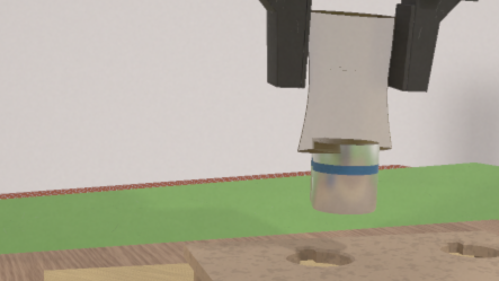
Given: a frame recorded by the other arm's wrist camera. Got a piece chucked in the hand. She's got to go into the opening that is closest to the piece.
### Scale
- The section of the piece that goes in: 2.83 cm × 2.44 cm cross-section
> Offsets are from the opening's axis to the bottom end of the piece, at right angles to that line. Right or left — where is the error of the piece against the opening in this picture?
Right

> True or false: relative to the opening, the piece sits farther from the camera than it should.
True

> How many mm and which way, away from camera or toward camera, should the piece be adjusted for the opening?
4.6 mm toward the camera.
